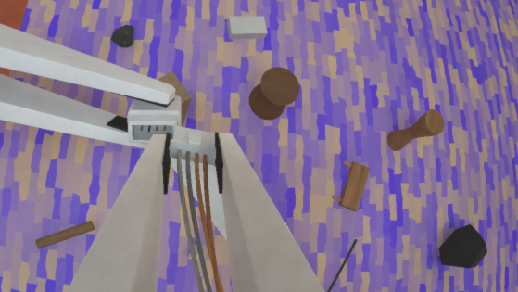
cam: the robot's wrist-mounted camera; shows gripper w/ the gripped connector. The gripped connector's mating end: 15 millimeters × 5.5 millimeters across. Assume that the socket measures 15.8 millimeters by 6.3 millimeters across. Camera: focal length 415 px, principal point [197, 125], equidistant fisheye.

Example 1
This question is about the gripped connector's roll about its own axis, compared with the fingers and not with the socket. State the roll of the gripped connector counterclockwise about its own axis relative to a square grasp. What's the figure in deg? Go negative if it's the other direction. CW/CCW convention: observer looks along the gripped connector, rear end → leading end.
-12
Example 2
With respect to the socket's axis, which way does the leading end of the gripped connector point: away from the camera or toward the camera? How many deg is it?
away, 1°
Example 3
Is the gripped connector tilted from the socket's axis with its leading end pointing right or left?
right
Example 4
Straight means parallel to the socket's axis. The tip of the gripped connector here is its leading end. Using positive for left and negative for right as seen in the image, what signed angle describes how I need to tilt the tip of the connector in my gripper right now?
3°
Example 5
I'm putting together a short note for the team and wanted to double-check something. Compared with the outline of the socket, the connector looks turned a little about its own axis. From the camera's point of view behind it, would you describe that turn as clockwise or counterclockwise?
Clockwise
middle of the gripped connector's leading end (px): [193, 135]
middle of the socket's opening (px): [152, 132]
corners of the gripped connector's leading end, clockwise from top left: [175, 125], [214, 132], [211, 145], [173, 138]
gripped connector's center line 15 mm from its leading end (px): [192, 151]
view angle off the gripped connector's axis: 22°
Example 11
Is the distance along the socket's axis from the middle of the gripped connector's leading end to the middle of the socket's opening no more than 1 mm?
yes
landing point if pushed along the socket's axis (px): [193, 135]
